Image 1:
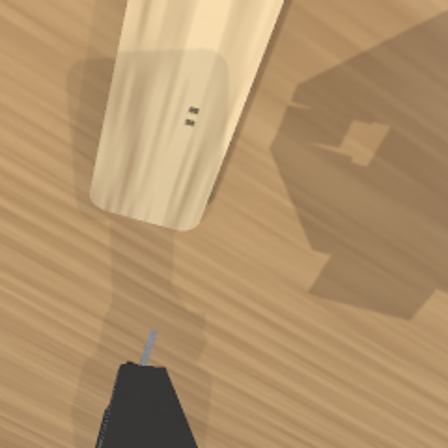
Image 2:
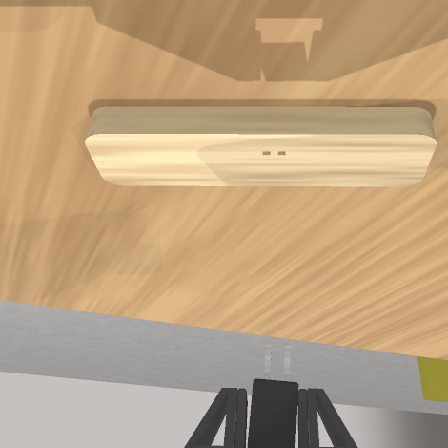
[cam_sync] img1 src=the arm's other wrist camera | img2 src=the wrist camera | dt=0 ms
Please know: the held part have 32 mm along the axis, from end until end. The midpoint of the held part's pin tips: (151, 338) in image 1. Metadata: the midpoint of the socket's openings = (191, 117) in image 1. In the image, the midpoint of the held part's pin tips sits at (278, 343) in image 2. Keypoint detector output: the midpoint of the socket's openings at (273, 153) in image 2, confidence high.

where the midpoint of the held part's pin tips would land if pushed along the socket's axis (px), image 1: (191, 122)
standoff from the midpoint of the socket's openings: 40.6 mm
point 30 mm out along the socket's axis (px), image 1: (163, 266)
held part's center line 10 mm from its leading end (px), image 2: (274, 405)
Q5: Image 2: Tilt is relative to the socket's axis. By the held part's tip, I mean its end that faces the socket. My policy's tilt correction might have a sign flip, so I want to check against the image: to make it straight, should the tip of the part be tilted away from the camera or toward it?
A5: The tip should be tilted away from the camera.
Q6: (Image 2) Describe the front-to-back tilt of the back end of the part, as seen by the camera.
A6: Leaning away from the camera
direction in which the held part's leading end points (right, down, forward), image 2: [0.08, -0.85, 0.52]
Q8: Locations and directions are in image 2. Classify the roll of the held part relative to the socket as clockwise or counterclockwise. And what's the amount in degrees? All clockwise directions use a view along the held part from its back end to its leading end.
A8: 0°
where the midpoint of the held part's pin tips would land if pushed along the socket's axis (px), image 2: (279, 152)
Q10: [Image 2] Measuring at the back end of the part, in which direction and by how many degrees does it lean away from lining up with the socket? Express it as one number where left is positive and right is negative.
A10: +4°
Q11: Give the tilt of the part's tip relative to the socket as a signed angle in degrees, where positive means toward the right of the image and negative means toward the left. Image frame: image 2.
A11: +4°
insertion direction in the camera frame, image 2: [0.01, -0.78, 0.62]
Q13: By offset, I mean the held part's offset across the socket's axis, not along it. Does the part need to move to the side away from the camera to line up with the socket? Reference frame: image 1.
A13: No
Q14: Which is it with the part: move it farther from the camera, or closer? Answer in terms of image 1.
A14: Move it closer to the camera, 1.3 mm.
